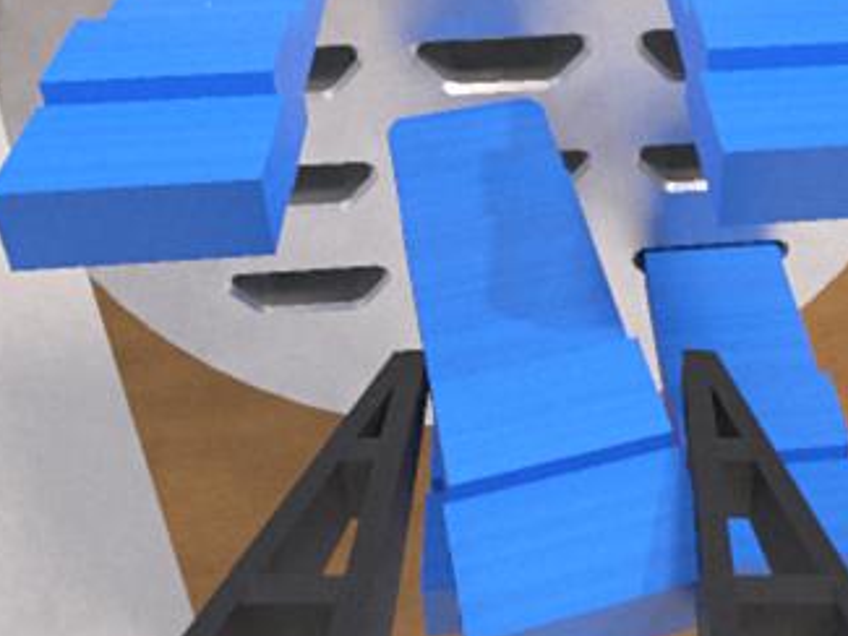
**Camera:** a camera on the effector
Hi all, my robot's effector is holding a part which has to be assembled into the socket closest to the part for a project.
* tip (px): (463, 119)
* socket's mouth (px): (501, 64)
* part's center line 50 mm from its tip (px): (541, 415)
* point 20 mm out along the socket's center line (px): (503, 147)
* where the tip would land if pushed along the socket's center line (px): (464, 92)
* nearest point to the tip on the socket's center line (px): (502, 90)
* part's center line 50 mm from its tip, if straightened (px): (455, 400)
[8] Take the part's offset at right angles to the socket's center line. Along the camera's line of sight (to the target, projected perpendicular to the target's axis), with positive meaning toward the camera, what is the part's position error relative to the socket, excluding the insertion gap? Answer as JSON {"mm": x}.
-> {"mm": -5}
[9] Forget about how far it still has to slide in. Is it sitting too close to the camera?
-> No
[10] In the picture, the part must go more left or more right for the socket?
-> More right
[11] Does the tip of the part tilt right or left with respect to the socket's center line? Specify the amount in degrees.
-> left, 11°
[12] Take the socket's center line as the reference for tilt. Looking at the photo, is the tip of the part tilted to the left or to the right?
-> To the left.
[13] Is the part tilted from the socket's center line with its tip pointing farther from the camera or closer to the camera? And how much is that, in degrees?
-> closer, 5°
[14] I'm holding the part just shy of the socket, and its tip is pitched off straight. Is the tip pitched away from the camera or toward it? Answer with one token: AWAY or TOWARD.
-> TOWARD
